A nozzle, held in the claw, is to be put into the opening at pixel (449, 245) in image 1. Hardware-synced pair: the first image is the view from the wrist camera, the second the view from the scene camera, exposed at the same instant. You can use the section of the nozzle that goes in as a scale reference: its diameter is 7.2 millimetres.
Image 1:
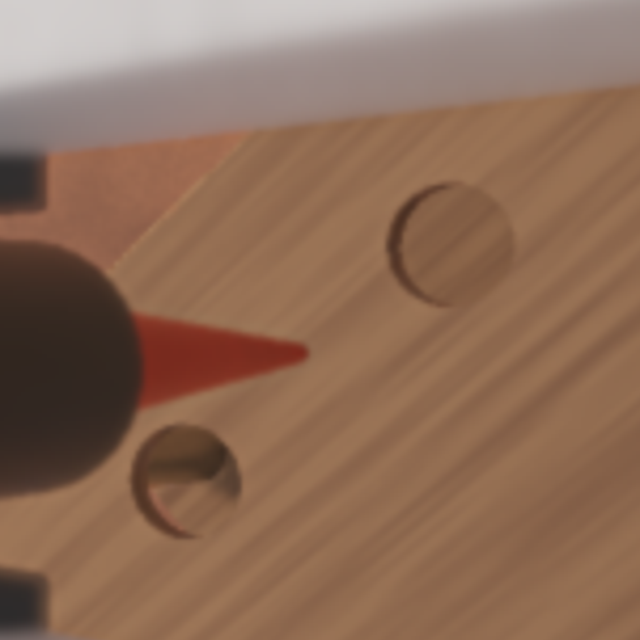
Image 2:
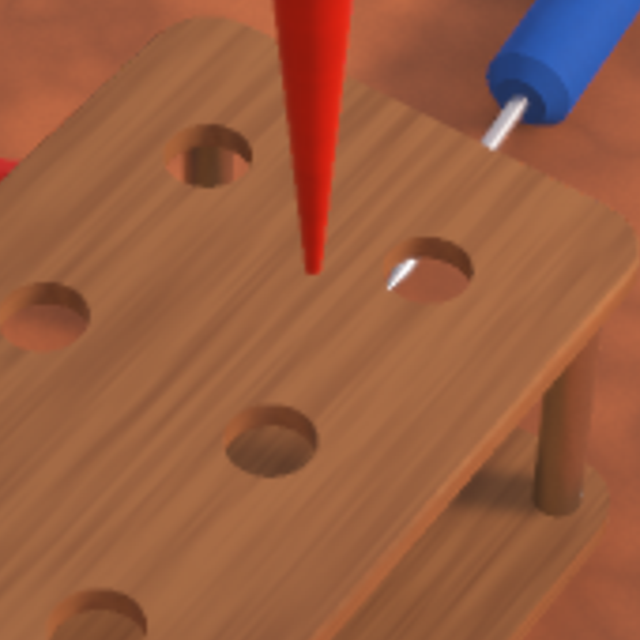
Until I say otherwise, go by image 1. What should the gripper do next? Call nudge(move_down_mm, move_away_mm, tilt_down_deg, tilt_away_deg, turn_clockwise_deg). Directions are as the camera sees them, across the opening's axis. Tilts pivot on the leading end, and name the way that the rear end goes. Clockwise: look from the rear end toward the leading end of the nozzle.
nudge(-7.2, -5.0, 0, 1, 0)
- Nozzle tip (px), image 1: (297, 353)
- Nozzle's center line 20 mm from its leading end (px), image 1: (170, 359)
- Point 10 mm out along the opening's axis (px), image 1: (397, 241)
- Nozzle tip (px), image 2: (313, 269)
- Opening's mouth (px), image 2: (270, 440)
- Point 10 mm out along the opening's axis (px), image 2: (271, 364)
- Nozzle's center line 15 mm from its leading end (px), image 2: (312, 147)
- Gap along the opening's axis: 13.3 mm
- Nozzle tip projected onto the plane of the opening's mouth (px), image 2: (310, 370)
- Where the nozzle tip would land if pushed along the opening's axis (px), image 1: (371, 350)

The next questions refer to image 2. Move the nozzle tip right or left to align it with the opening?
Left

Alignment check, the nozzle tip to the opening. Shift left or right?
Left
